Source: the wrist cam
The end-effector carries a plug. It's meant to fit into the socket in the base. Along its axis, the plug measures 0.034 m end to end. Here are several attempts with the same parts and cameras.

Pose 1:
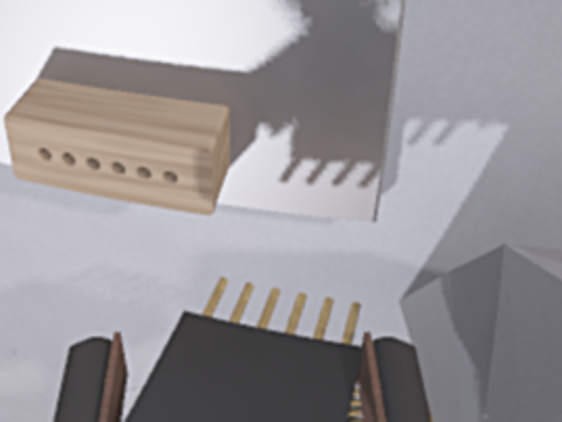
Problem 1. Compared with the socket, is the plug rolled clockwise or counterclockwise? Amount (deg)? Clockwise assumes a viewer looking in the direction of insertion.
0°

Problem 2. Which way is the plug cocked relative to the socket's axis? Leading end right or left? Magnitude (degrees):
Right, 6°

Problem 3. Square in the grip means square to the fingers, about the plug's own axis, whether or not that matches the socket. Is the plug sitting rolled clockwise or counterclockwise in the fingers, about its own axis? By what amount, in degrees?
Clockwise, 1°

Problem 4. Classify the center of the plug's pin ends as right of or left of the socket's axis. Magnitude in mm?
Right, 28 mm

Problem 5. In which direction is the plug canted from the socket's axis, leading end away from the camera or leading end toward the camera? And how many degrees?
Away, 3°

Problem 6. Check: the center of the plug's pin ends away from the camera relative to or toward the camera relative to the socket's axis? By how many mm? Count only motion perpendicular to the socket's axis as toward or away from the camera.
Away, 6 mm

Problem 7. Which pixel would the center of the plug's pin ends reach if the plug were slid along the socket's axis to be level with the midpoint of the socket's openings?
[293, 270]

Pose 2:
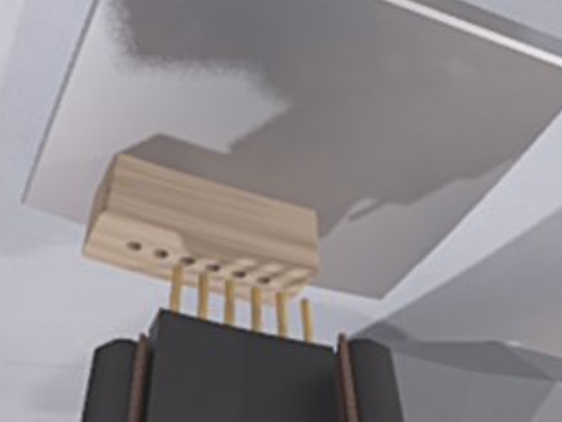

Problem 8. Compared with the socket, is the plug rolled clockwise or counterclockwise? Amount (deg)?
Counterclockwise, 2°

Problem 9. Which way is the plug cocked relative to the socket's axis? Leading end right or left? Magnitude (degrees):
Left, 1°

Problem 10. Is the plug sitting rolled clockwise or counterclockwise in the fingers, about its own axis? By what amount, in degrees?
Clockwise, 21°

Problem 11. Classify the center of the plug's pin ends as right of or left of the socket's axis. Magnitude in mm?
Right, 6 mm

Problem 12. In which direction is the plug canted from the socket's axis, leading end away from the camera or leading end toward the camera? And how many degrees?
Away, 9°

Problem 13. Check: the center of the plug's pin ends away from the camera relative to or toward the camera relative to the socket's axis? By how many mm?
Away, 3 mm

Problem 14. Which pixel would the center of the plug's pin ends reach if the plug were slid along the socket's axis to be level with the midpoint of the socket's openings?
[242, 280]

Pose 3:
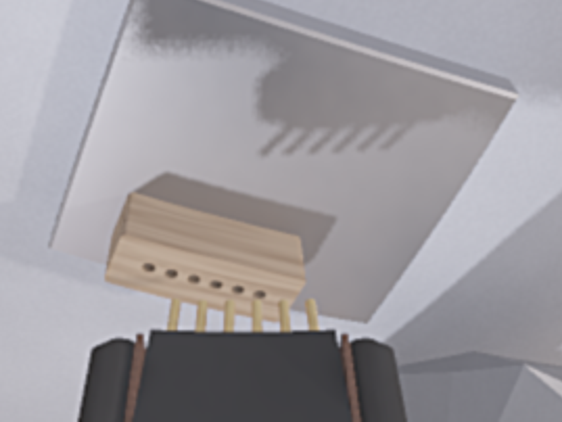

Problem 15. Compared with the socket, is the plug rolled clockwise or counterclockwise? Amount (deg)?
Counterclockwise, 21°

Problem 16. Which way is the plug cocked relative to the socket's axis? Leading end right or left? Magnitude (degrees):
Right, 2°

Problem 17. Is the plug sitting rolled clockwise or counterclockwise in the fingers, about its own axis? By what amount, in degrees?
0°

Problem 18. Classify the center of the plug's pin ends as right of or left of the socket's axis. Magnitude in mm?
Right, 5 mm

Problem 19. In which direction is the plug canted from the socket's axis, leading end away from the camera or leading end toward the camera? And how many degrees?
Away, 13°

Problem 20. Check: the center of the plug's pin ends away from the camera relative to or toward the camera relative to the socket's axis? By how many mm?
Toward, 8 mm

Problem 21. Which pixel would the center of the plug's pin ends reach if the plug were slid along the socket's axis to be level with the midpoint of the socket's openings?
[240, 244]

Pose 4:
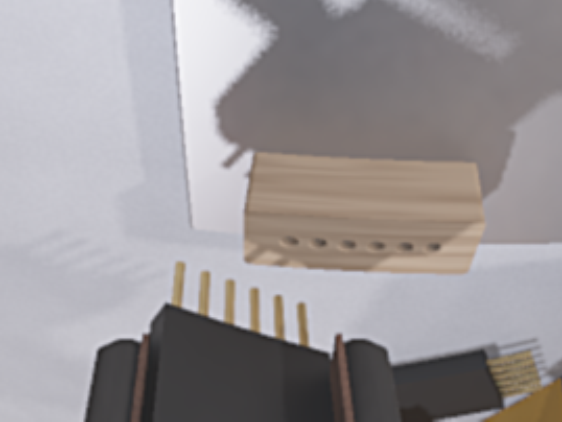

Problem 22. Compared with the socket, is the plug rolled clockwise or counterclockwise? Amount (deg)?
Clockwise, 28°

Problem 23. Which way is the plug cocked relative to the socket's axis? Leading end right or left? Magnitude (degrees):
Left, 7°

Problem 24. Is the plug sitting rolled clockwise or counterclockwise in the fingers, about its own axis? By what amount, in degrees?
Clockwise, 28°

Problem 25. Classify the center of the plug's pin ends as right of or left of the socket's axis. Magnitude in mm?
Left, 14 mm

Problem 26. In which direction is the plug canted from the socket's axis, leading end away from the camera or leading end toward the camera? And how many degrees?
Away, 9°

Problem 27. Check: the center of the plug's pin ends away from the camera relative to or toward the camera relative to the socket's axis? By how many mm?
Away, 9 mm

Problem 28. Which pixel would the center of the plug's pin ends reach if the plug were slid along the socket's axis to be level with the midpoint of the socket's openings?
[243, 276]

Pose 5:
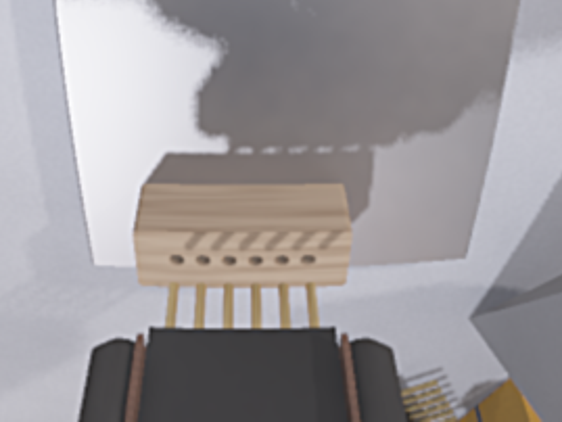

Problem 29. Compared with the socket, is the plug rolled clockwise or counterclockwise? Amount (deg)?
0°

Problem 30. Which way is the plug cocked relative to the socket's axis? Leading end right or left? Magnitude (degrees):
0°

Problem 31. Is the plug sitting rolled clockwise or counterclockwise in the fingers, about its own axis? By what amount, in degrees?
0°

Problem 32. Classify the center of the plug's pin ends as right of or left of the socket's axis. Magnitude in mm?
0 mm

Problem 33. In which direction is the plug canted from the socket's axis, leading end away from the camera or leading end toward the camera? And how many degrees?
0°

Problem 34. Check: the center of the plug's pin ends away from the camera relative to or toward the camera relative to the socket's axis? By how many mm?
0 mm

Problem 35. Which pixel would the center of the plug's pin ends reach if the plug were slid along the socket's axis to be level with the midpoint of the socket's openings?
[242, 261]

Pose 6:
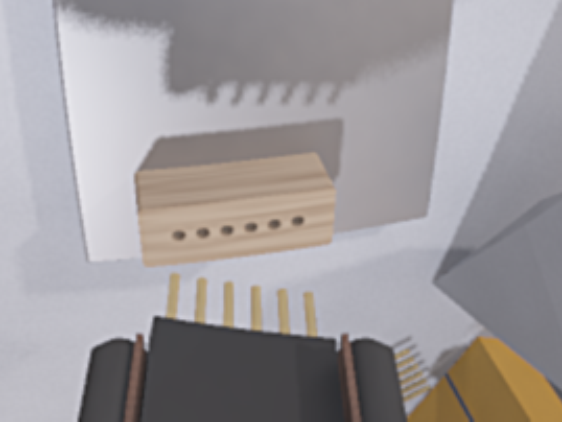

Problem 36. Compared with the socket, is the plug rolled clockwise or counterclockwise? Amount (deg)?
Clockwise, 12°

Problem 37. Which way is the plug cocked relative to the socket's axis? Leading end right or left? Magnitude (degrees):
Right, 11°

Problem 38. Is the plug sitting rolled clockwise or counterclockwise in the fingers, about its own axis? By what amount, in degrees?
Clockwise, 12°

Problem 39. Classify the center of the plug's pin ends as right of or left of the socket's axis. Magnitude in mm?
Left, 2 mm

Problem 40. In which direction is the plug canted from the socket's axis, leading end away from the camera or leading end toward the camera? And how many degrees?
Toward, 2°

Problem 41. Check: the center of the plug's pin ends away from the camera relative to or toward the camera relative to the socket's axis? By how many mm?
Toward, 2 mm

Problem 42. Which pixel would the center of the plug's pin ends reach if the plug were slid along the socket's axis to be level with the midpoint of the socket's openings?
[224, 223]

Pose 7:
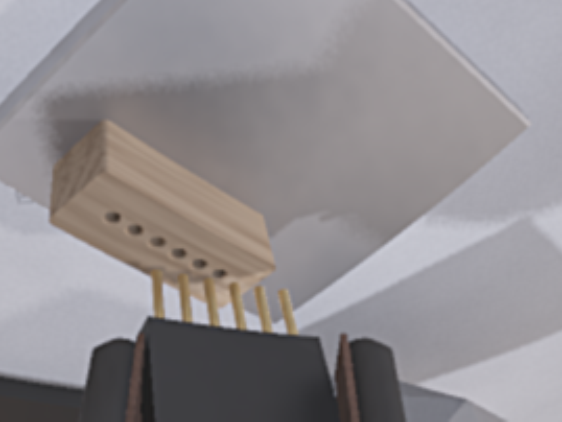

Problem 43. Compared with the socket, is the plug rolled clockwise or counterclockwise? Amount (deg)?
Counterclockwise, 22°

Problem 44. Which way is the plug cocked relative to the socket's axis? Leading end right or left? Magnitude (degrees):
Right, 1°

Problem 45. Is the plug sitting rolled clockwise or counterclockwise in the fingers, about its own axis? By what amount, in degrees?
Clockwise, 23°

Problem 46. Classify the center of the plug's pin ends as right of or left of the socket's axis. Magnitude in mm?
Right, 6 mm

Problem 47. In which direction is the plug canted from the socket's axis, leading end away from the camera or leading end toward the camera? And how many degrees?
0°

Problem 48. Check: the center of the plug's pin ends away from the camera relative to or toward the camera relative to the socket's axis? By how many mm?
Away, 6 mm

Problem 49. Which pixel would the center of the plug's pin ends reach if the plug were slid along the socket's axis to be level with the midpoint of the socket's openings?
[219, 274]

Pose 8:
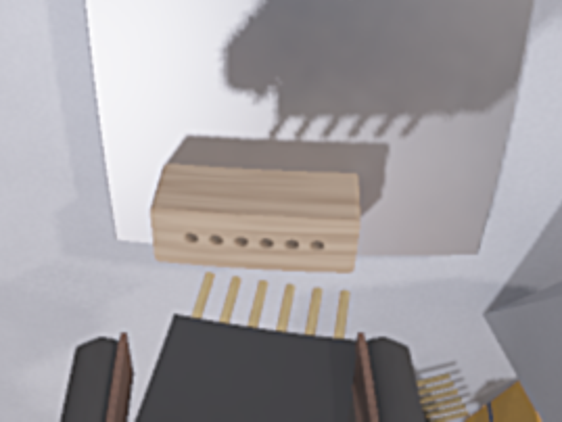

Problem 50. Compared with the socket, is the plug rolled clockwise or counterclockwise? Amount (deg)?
0°

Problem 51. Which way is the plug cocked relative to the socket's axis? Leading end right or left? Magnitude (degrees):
Right, 6°

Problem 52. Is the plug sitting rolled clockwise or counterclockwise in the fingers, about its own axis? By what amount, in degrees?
0°

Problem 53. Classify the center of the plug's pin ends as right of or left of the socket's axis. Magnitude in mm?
Right, 4 mm

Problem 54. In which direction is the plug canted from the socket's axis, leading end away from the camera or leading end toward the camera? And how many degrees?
Toward, 2°

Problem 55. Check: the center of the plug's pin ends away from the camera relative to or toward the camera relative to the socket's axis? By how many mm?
Toward, 2 mm

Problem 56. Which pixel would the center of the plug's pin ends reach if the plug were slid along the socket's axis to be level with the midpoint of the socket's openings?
[280, 238]
